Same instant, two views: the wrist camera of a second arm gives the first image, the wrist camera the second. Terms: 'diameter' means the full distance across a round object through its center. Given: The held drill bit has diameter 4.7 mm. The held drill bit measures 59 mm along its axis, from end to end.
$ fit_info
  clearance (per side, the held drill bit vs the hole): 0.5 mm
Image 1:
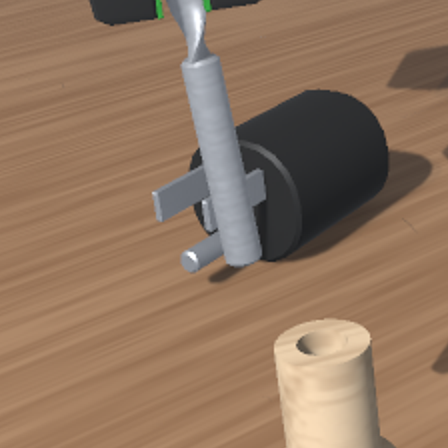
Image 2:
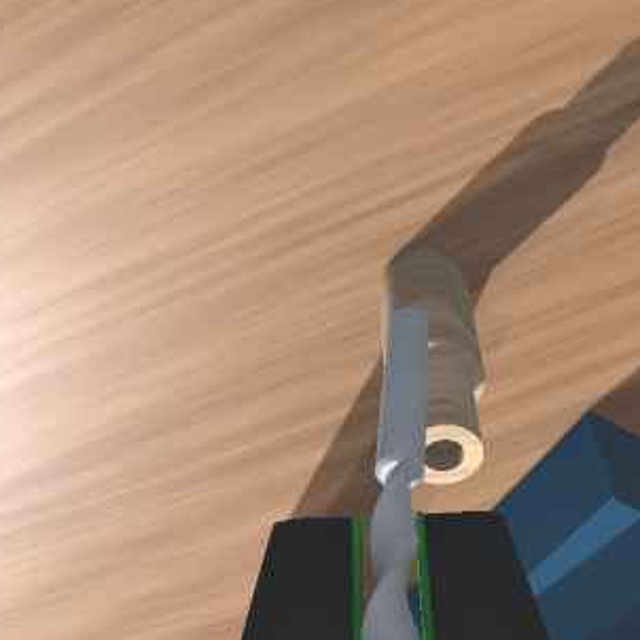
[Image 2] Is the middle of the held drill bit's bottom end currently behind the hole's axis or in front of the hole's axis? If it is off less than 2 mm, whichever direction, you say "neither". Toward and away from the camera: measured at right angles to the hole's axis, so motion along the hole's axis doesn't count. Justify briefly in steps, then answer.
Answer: Image 2: leading end at (408, 322), hole at (443, 455)
Image 1: leading end at (244, 260), hole at (322, 342)
Let g be the gap along the axis, d the offset away from image 2's camera, and s the offset to the right in image 2
s ≈ -2.7 mm
In image 2 it looks -16.0 mm out along the axis: 0.68 g + 0.73 d + 0.01 s = -16.0
In image 1 it looks 11.3 mm out along the axis: 0.88 g - 0.46 d + 0.12 s = 11.3
Solving: g = 1.2 mm, d = -23.0 mm
So: In front
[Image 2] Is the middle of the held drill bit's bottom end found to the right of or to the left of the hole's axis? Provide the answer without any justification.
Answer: Left
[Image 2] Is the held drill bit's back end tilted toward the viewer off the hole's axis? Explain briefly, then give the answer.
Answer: Leading end at (408, 322)
30 mm back along its center line: (398, 499)
If it were straight, that would be at (423, 505)
The difference has a component of 7.9 px toward the viewer
At about 7.65 px/mm, that's 7.9 / 7.65 = 1.0 mm
Its back end leans asin(1.0 / 30) = 2° that way, so its leading end points away from the viewer
So: Yes
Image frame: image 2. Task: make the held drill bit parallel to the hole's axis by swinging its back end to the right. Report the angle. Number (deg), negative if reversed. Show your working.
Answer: Leading end at (408, 322)
30 mm back along its center line: (398, 499)
If it were straight, that would be at (423, 505)
The difference has a component of 24.4 px to the left
At about 11.03 px/mm, that's 24.4 / 11.03 = 2.2 mm
Its back end leans asin(2.2 / 30) = 4° that way, so its leading end points to the right
So: 4
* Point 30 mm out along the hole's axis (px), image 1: (292, 82)
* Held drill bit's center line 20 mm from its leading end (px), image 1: (211, 110)
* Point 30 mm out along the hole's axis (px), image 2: (464, 637)
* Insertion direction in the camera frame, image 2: [-0.03, -0.52, 0.86]
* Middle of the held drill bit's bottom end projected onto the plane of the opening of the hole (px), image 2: (407, 316)
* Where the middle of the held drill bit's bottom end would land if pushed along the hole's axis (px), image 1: (245, 269)
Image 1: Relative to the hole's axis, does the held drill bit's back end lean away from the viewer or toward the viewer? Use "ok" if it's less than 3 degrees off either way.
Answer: ok
